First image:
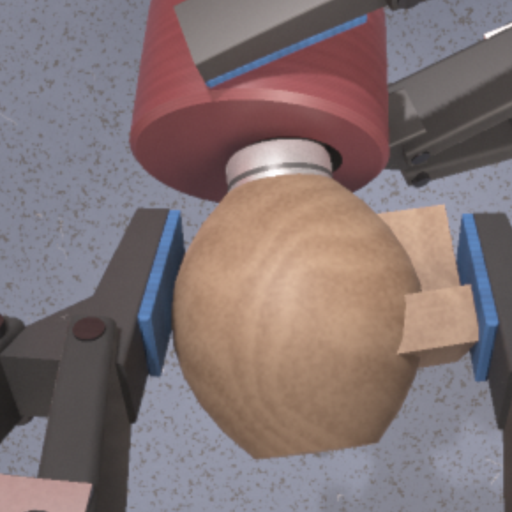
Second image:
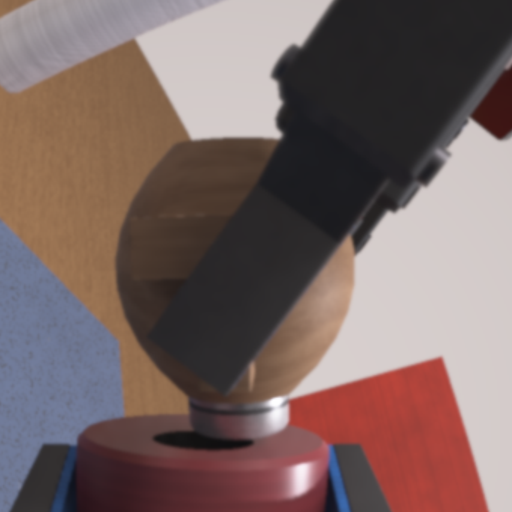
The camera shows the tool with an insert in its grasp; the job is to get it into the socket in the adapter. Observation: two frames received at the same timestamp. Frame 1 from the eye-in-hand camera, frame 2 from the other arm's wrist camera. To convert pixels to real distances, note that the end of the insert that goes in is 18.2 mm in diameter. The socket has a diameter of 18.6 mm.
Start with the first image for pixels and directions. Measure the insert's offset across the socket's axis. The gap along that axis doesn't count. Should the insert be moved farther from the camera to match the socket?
Yes
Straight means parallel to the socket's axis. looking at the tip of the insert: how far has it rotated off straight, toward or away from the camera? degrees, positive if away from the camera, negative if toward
-3°
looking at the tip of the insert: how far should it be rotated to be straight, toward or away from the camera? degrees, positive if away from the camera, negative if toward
+3°
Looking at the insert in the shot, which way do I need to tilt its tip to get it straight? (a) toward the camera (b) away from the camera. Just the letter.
b
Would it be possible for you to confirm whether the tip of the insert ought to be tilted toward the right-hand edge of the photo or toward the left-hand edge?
It ought to be tilted toward the right-hand edge.
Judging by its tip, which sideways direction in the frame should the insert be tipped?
Right
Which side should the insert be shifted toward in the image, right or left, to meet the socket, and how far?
Right, 3 mm
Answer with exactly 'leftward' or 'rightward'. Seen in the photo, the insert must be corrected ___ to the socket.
rightward
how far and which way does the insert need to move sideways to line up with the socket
3 mm right
